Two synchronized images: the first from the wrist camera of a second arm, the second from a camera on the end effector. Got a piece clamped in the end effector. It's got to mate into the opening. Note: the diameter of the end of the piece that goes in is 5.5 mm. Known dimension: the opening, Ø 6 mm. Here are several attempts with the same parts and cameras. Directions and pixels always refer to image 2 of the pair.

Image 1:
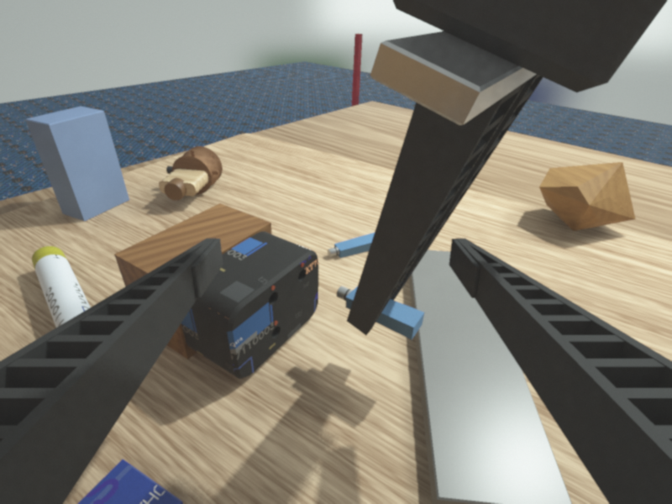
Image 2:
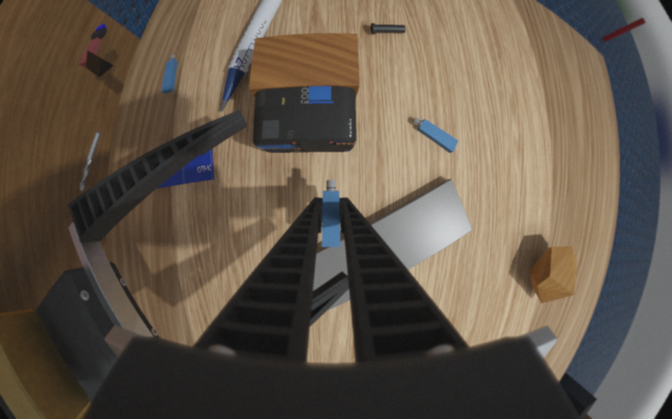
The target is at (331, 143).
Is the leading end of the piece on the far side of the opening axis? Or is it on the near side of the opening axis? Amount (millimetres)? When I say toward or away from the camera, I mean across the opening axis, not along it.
0.0 mm
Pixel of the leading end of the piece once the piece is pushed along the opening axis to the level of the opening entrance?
(331, 143)

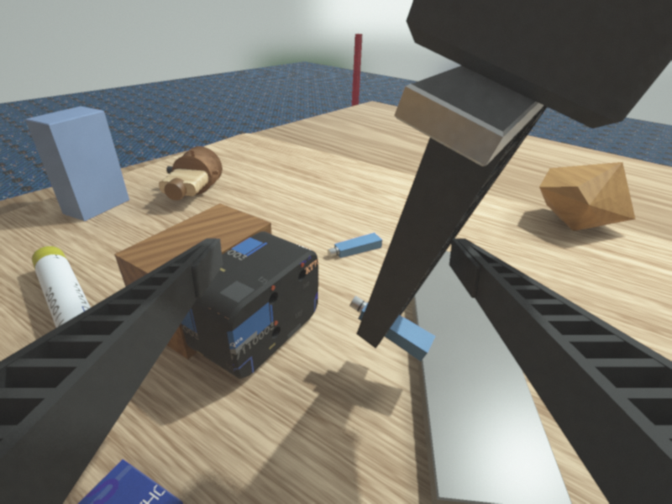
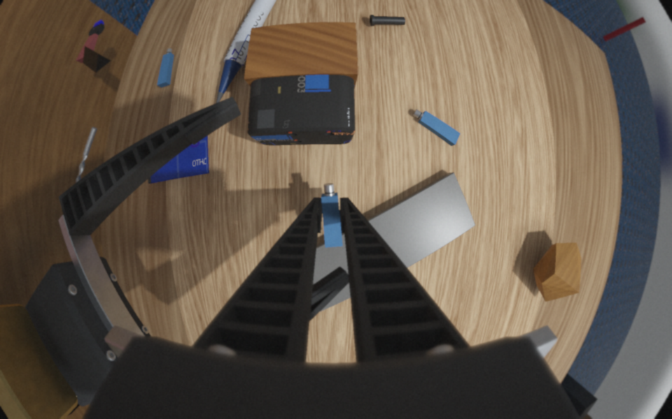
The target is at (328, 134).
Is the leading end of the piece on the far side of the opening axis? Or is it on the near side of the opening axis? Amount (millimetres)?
far side, 2.0 mm
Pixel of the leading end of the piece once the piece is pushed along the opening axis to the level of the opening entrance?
(328, 134)

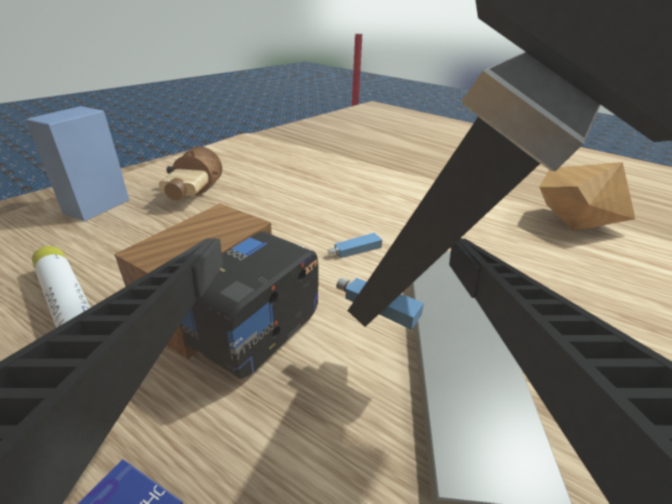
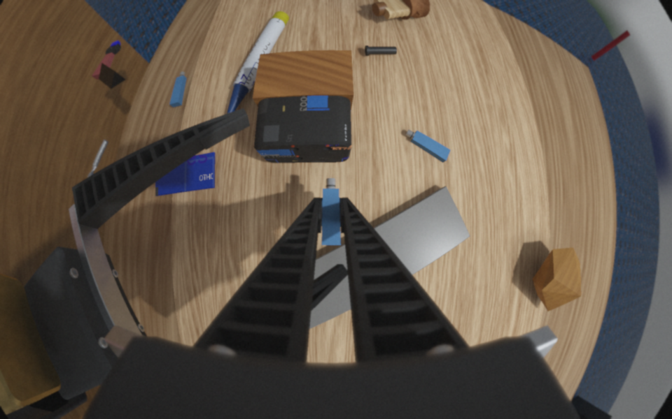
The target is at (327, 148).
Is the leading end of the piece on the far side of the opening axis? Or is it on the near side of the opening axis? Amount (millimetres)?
near side, 2.8 mm
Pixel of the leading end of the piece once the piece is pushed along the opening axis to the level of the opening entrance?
(330, 147)

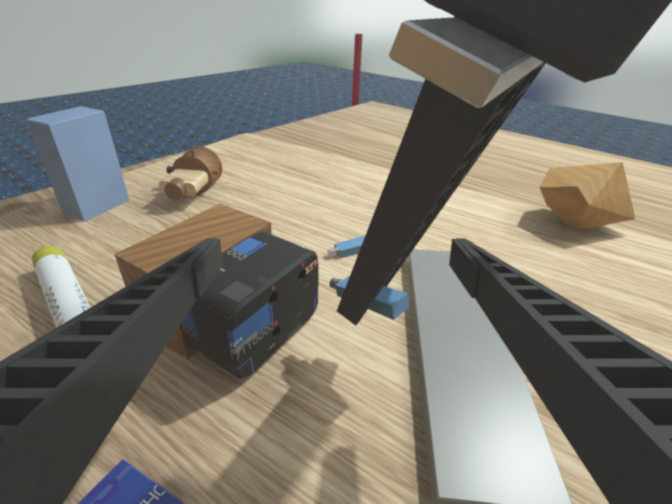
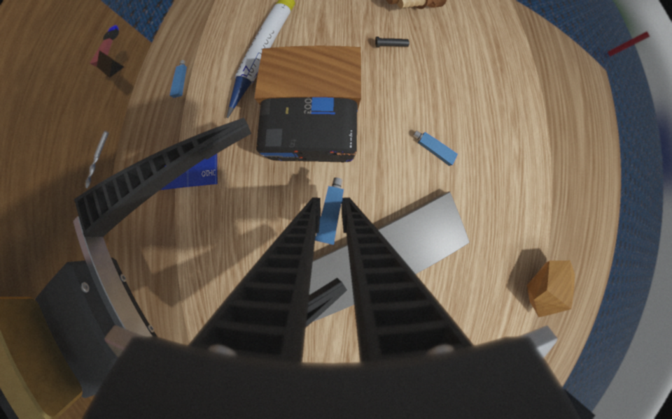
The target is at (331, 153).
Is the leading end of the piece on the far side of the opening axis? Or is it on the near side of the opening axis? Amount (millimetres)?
far side, 0.2 mm
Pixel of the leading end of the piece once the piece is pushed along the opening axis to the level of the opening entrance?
(338, 154)

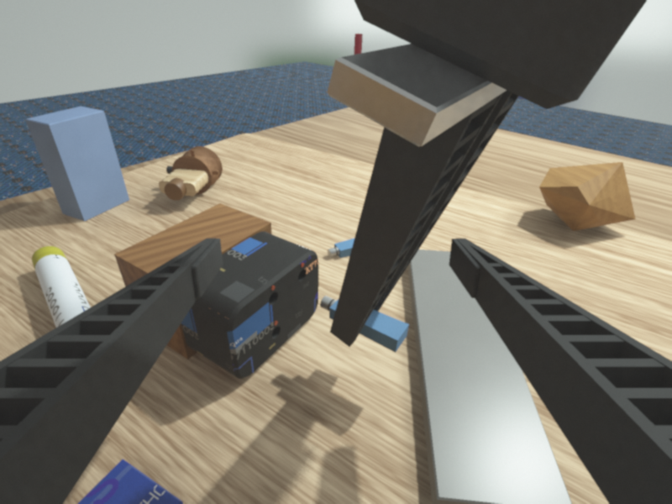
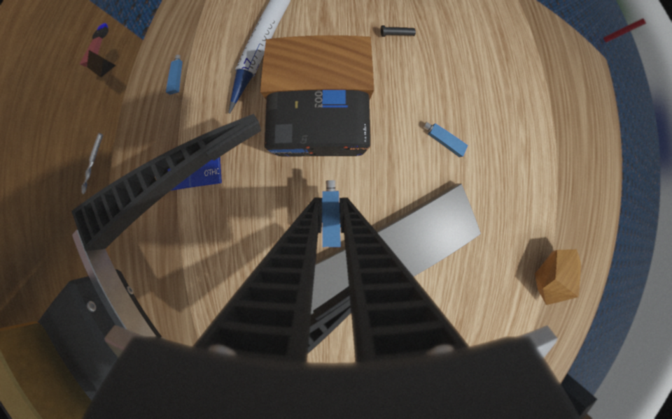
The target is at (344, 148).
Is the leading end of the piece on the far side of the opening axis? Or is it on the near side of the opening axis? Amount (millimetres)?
far side, 1.4 mm
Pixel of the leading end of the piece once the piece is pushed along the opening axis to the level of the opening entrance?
(330, 149)

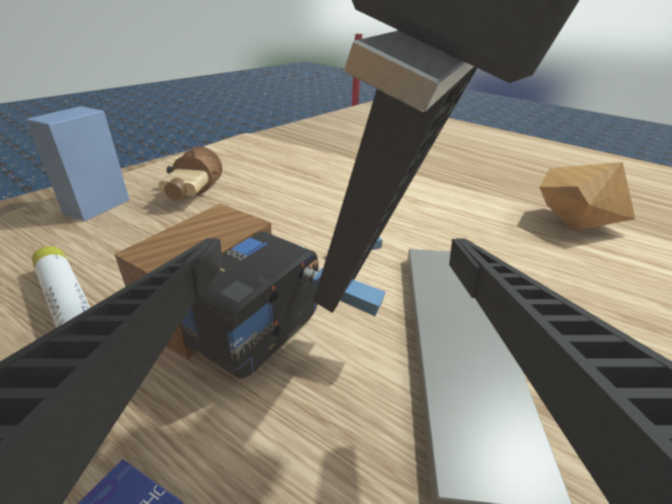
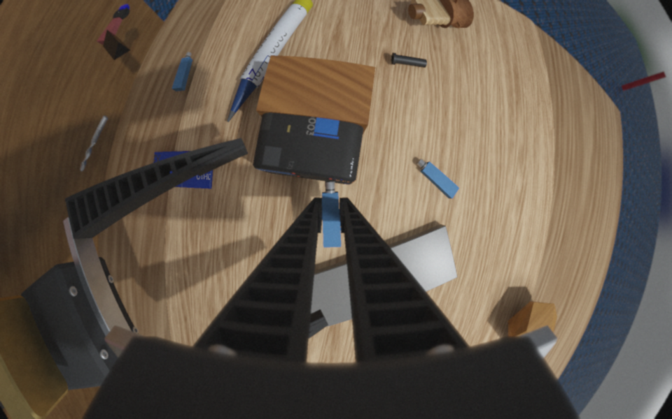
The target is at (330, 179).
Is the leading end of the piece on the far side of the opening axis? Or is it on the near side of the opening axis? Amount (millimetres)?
near side, 1.8 mm
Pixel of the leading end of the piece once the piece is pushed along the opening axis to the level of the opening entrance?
(330, 179)
